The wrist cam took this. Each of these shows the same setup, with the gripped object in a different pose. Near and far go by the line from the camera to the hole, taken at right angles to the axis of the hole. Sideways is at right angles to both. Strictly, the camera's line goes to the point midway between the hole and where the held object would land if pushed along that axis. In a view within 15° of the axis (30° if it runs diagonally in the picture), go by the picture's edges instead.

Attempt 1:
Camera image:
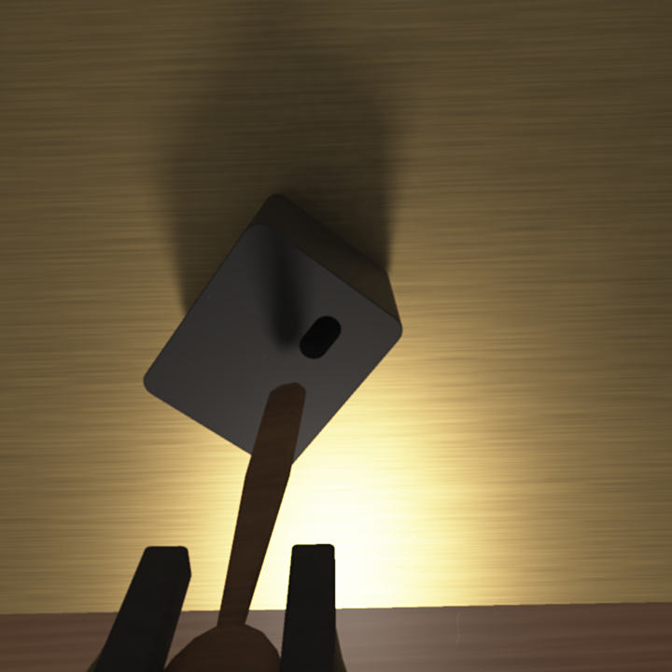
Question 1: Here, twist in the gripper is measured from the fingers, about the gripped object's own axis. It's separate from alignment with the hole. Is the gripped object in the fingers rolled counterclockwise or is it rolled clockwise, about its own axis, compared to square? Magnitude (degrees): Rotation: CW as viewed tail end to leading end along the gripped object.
counterclockwise, 12 degrees

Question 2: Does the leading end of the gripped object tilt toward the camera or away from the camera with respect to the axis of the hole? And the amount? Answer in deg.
toward, 4 degrees

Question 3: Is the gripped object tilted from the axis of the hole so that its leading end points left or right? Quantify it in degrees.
right, 2 degrees

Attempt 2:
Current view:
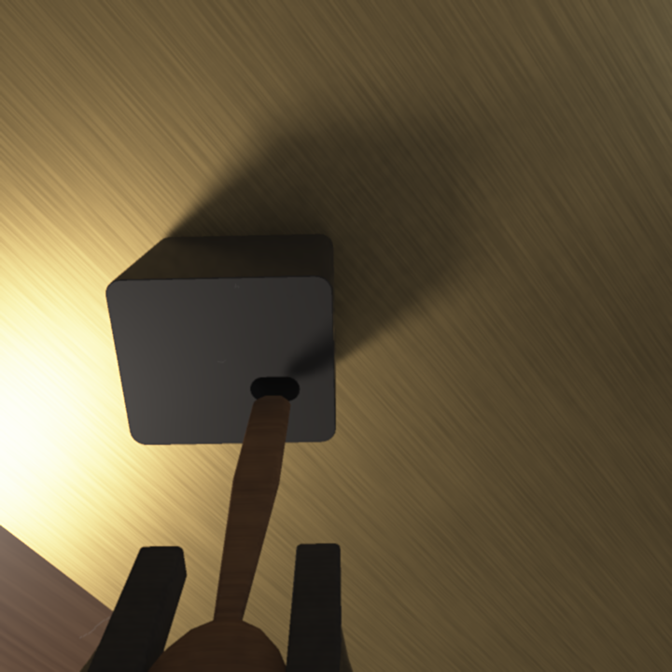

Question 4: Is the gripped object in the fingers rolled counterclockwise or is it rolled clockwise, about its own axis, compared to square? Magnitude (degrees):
0 degrees

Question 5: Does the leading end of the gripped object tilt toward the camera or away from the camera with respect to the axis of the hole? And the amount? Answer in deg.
0 degrees

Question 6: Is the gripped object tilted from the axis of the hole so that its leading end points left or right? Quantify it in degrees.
0 degrees

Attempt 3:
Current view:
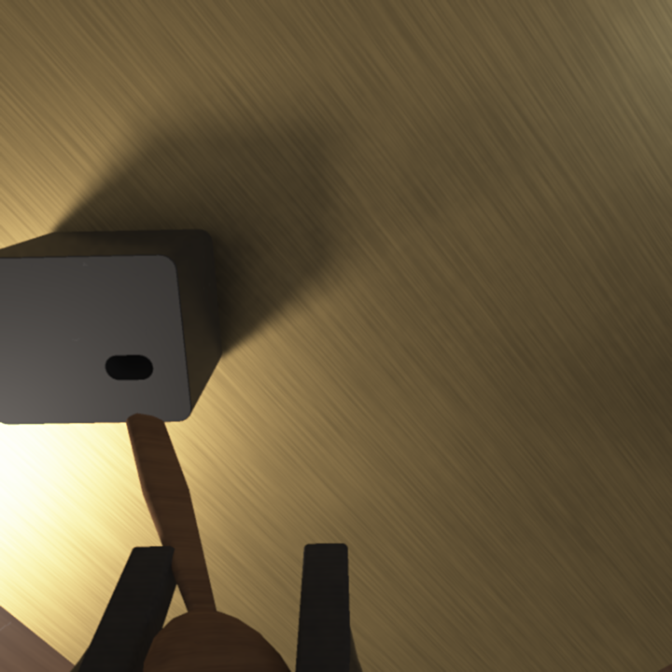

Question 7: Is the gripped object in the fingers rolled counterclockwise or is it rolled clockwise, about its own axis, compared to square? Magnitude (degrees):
clockwise, 24 degrees

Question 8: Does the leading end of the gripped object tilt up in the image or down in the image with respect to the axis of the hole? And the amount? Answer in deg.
up, 1 degree

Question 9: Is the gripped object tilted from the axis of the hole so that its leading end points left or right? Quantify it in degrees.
left, 24 degrees

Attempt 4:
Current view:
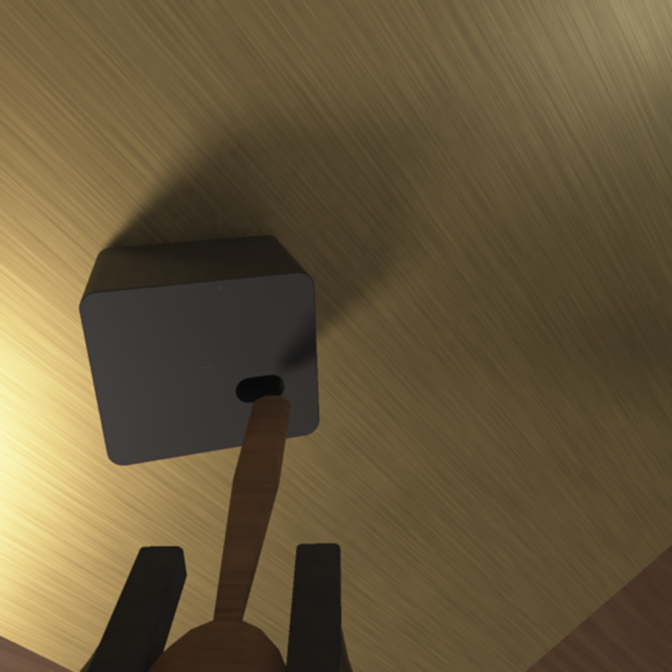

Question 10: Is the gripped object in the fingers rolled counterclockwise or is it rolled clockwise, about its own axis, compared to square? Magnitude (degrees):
0 degrees

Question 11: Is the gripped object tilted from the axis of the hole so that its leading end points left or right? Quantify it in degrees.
right, 15 degrees

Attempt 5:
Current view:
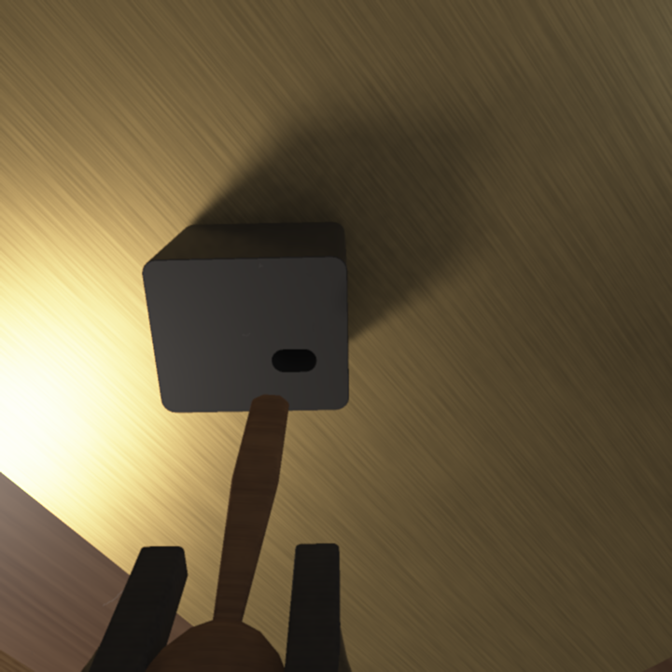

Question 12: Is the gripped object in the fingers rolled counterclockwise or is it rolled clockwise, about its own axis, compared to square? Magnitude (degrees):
clockwise, 5 degrees

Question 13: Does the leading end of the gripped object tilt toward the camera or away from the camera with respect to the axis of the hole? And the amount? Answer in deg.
0 degrees

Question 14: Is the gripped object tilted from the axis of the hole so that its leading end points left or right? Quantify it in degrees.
0 degrees

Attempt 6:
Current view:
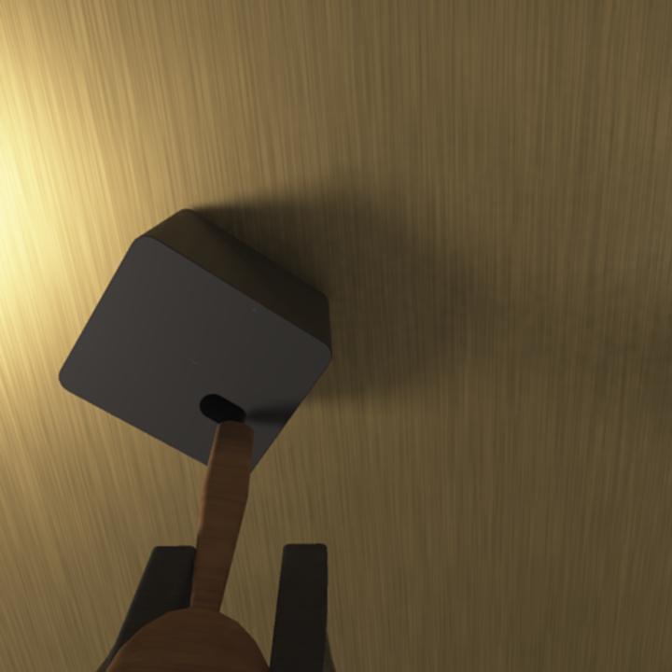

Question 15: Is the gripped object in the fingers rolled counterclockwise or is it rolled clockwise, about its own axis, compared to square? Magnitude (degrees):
clockwise, 16 degrees

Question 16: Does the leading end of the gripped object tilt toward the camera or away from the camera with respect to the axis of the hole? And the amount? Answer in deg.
away, 6 degrees

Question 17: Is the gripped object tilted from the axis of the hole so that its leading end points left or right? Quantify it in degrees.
left, 2 degrees

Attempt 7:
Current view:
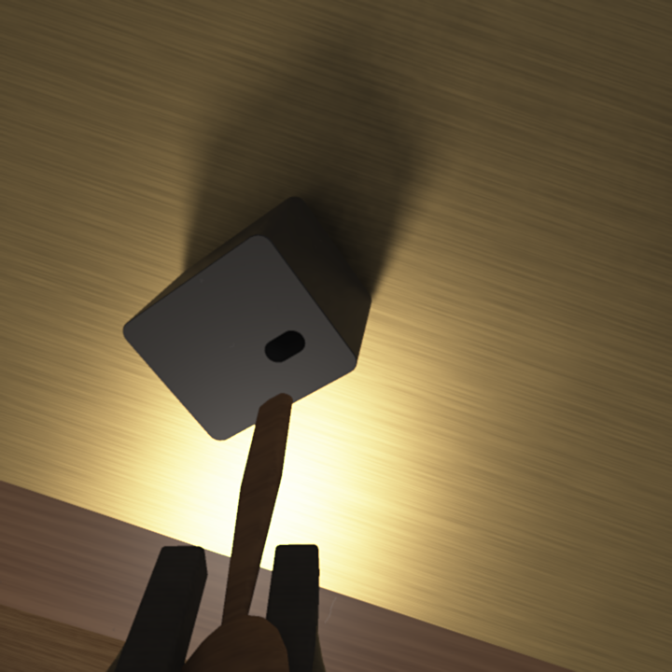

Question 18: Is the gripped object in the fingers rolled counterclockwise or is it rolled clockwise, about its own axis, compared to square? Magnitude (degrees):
counterclockwise, 29 degrees

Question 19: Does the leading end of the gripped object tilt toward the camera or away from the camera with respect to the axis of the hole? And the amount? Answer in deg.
away, 6 degrees

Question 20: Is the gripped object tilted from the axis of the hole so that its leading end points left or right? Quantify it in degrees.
left, 6 degrees

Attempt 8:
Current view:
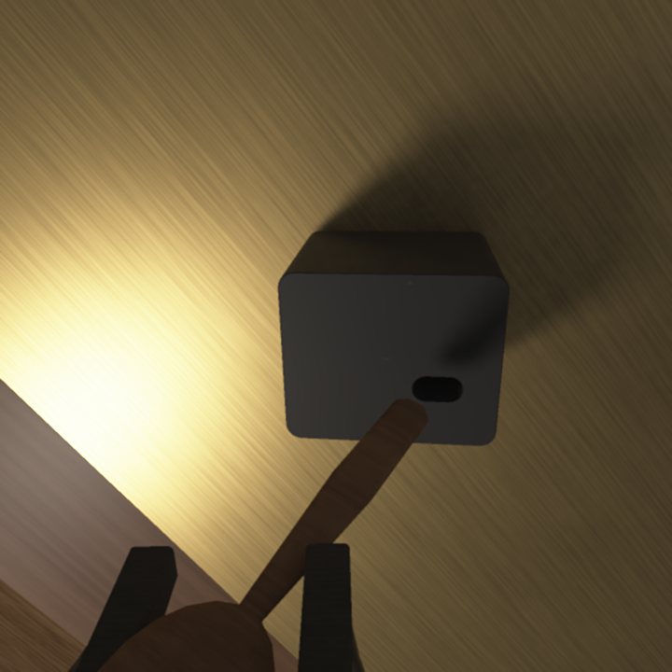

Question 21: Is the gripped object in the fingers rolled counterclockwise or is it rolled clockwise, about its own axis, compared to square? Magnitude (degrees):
clockwise, 19 degrees

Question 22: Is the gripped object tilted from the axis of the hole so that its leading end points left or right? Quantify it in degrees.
right, 21 degrees
